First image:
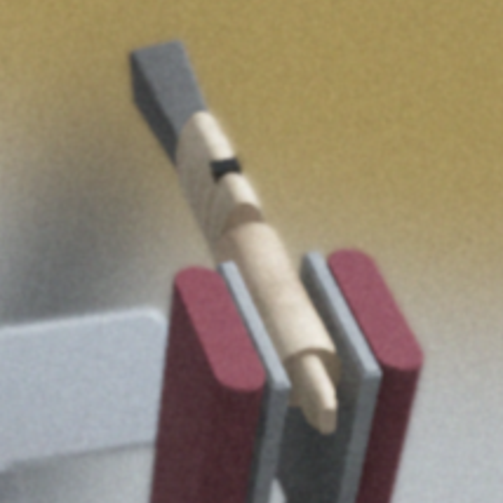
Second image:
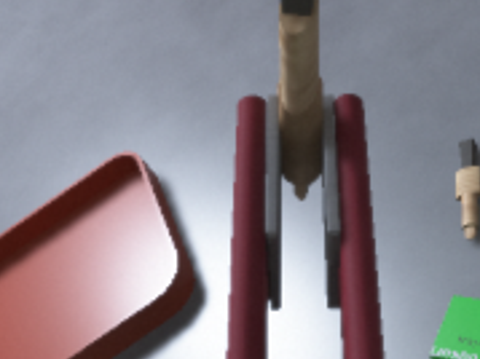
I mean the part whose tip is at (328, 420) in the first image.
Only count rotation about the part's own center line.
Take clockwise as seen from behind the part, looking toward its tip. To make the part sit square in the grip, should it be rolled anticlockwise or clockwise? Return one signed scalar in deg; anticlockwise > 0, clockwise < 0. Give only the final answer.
9

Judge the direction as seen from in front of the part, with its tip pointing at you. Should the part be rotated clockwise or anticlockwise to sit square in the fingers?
Clockwise
